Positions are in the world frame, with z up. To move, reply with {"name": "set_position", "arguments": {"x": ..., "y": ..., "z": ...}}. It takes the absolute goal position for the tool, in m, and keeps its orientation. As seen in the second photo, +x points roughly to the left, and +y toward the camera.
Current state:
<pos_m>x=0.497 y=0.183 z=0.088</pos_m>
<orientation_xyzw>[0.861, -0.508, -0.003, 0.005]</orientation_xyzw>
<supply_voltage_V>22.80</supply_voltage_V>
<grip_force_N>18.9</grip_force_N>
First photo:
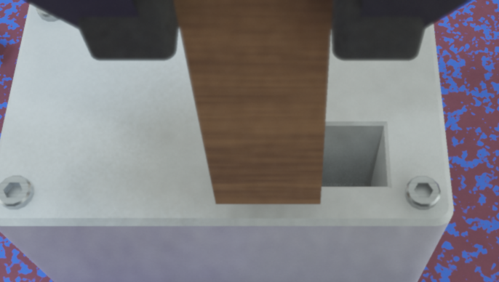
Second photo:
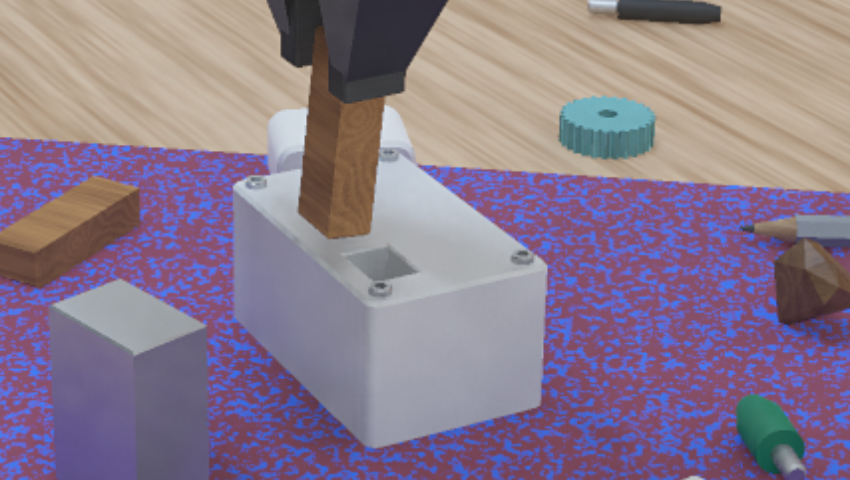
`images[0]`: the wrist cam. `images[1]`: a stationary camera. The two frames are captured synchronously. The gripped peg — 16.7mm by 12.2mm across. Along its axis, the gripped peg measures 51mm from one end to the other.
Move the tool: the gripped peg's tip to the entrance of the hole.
{"name": "set_position", "arguments": {"x": 0.485, "y": 0.190, "z": 0.081}}

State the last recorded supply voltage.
22.80 V
